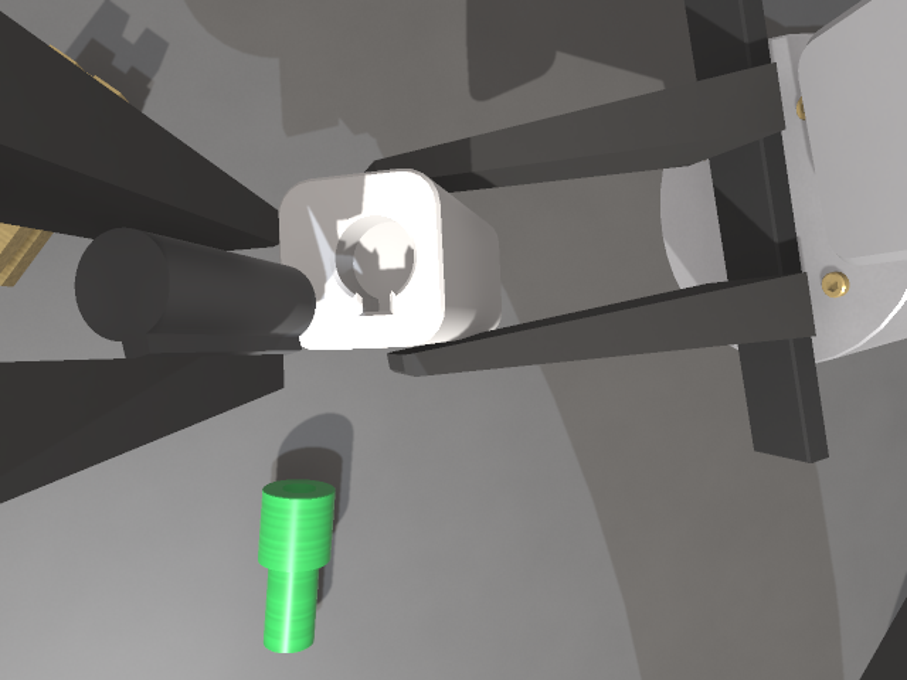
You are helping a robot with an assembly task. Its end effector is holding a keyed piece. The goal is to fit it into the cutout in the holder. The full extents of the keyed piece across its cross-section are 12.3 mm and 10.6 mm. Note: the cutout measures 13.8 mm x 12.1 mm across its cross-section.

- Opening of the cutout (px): (372, 257)
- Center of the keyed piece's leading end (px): (280, 303)
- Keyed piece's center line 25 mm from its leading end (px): (147, 287)
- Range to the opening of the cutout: 9.0 cm
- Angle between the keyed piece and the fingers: 0.0°
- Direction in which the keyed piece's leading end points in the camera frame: [0.25, 0.01, 0.97]
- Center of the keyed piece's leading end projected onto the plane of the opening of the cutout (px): (304, 304)
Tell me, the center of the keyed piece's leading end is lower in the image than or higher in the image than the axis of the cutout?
Lower
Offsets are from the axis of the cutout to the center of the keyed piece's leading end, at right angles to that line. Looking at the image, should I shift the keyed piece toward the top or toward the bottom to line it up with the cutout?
Shift it toward the top of the image.
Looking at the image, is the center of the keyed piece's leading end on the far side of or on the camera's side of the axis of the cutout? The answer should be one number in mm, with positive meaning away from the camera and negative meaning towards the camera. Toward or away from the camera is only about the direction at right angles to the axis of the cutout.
+9.7
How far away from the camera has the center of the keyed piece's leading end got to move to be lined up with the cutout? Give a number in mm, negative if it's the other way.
-9.7
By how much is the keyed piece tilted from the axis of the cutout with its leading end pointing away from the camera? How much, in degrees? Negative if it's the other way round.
-0.5
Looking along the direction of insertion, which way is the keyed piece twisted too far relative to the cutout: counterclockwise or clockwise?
counterclockwise
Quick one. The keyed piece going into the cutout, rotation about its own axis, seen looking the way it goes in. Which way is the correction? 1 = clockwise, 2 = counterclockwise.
1
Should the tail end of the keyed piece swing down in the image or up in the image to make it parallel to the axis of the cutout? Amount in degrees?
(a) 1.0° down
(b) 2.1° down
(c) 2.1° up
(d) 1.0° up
b
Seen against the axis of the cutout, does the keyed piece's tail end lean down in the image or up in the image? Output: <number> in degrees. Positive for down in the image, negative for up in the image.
-2.1
